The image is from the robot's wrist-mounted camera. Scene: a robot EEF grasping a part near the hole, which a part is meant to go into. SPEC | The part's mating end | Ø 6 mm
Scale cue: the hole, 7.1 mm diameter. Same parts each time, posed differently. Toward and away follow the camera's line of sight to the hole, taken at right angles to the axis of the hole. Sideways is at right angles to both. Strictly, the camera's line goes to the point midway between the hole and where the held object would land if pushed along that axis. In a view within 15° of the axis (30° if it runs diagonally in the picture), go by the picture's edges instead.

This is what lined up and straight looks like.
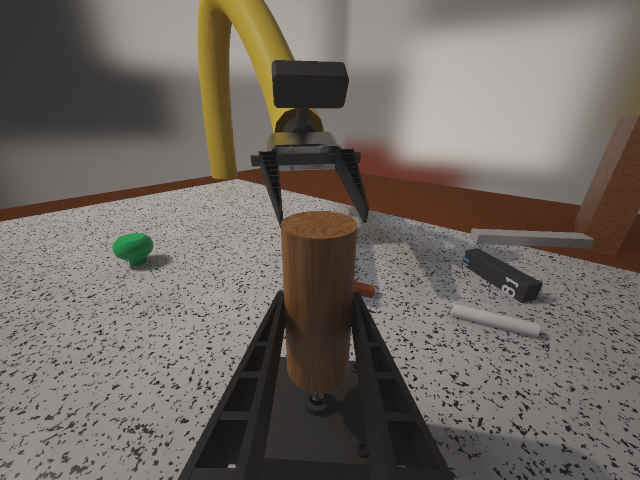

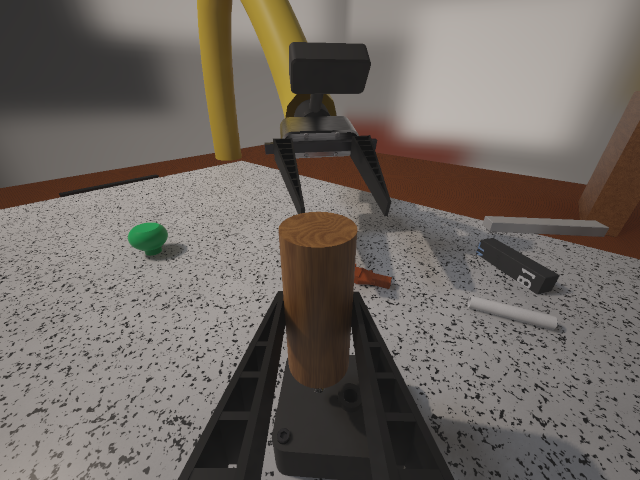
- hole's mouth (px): (350, 394)

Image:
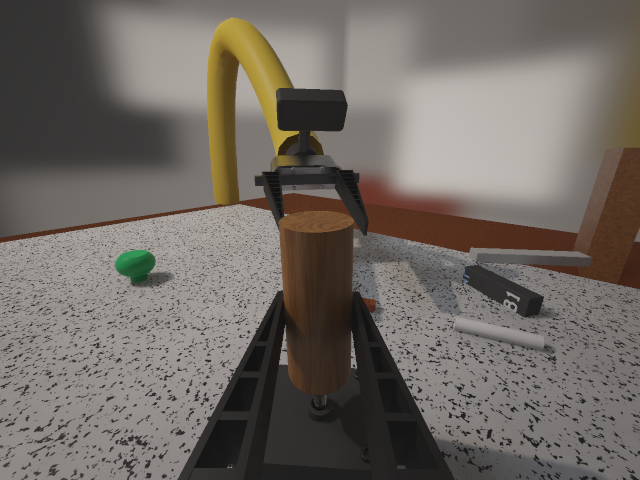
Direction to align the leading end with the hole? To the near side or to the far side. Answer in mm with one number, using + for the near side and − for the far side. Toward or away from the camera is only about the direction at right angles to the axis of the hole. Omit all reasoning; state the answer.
0.1
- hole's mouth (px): (319, 402)

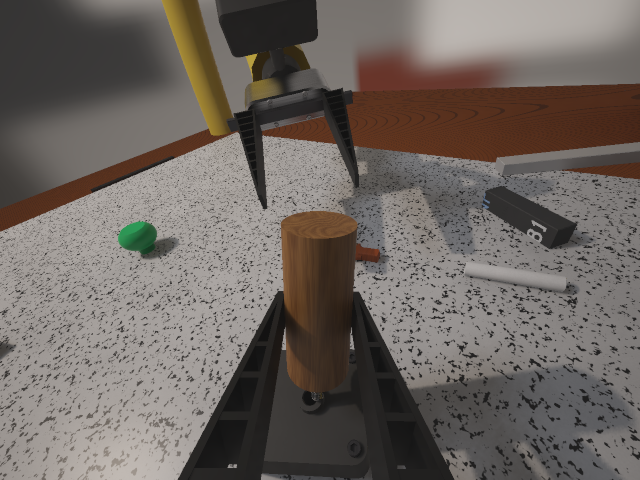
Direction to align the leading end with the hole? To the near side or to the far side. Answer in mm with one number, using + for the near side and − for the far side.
-1.7
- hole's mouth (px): (310, 396)
